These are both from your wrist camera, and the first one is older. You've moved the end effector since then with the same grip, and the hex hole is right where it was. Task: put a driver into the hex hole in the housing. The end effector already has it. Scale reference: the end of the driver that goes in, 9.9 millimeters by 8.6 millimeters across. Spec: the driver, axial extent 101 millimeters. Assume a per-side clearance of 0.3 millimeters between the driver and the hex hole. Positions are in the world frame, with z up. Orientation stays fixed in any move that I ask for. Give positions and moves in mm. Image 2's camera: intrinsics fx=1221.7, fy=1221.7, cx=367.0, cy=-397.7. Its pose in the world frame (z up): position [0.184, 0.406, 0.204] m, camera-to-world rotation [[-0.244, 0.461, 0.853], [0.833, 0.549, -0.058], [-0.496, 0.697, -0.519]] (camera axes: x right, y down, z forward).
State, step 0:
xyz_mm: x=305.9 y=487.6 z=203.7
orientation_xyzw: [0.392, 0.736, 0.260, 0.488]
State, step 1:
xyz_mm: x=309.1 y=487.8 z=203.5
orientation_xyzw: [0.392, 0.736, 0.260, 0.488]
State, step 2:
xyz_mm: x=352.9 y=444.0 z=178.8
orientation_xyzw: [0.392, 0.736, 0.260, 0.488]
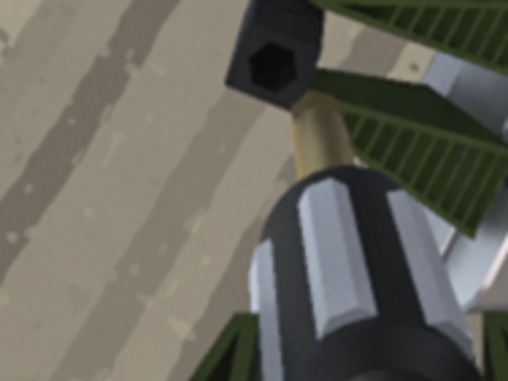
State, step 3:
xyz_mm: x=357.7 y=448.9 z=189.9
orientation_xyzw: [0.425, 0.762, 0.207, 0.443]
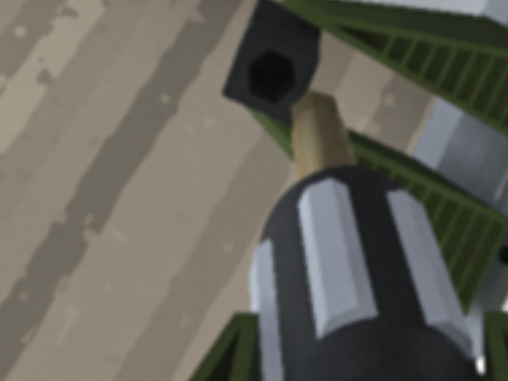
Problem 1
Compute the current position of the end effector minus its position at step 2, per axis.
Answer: x=4.8 y=4.9 z=11.1
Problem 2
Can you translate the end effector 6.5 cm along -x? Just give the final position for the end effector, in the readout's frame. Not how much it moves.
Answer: x=292.7 y=448.9 z=189.9
